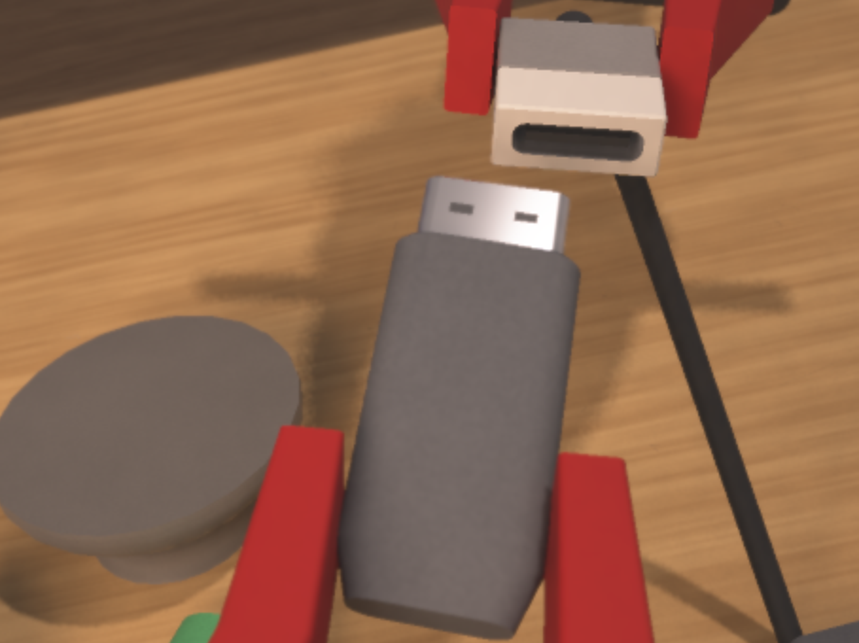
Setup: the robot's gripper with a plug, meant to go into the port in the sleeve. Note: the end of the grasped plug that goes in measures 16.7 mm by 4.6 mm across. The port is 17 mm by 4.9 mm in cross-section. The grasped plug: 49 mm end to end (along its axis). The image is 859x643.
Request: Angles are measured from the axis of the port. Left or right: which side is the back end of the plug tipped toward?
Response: Left
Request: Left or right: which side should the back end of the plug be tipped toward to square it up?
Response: Right
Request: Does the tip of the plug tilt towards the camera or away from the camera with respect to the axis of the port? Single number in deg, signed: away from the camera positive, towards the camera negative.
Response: -21.1
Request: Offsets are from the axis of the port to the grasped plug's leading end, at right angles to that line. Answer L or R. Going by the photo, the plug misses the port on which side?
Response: L
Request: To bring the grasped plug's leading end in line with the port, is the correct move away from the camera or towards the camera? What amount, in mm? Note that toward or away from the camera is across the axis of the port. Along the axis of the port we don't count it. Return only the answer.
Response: away, 7 mm
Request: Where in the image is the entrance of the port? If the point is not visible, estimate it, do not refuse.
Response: (577, 142)
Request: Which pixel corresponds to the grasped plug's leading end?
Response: (497, 193)
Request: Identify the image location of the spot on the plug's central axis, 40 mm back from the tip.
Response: (443, 528)
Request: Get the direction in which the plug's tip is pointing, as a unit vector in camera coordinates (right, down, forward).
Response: [0.20, -0.83, 0.52]
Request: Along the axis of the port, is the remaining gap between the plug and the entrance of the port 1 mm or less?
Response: no
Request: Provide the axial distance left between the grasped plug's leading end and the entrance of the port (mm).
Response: 21 mm
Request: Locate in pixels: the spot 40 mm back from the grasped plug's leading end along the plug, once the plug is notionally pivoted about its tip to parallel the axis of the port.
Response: (485, 453)
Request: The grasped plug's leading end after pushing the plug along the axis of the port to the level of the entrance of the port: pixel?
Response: (502, 96)
